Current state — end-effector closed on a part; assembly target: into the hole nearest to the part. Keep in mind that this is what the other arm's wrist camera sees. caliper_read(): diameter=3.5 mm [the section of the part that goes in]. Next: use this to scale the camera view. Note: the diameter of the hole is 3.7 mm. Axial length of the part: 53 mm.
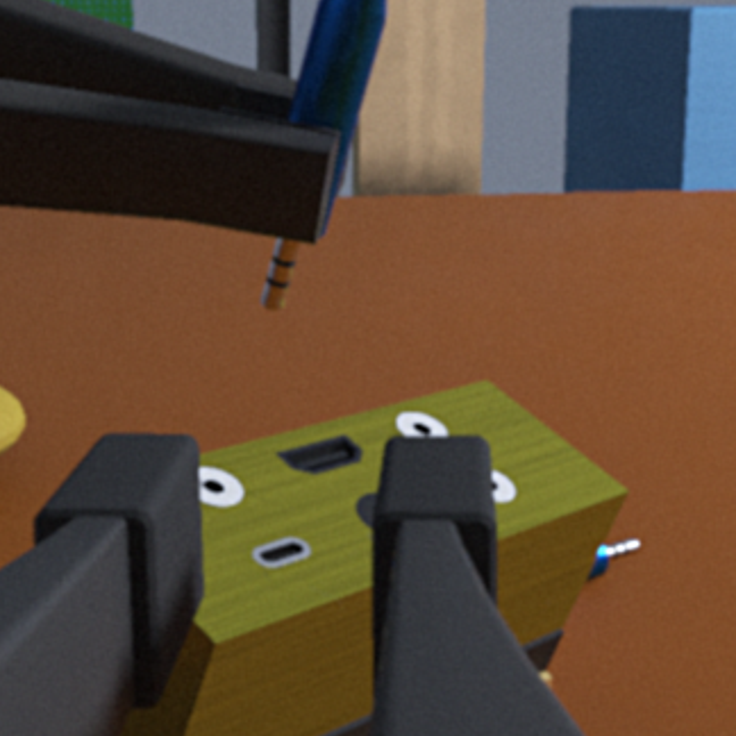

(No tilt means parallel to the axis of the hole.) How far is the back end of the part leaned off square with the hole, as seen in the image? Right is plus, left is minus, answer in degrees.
-2°
